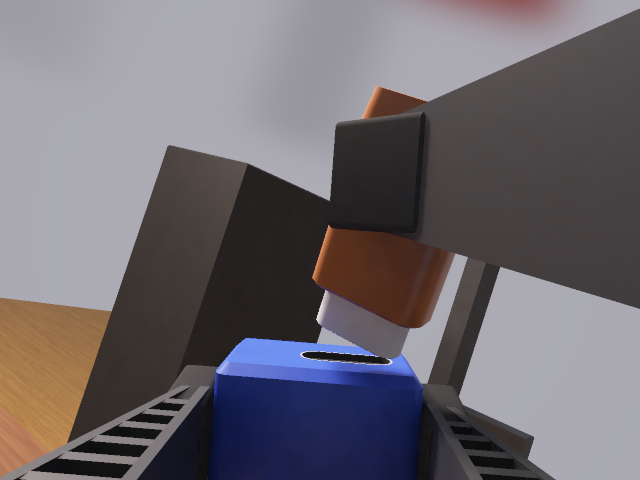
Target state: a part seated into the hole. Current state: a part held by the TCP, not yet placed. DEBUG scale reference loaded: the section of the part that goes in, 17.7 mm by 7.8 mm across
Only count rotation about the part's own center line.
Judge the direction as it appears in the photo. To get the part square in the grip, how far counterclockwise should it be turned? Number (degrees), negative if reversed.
-21.0

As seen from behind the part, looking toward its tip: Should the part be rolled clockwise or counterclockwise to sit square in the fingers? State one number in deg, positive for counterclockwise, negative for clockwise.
-21.0

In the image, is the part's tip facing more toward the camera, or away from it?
Away

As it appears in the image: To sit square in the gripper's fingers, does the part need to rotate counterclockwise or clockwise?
Clockwise
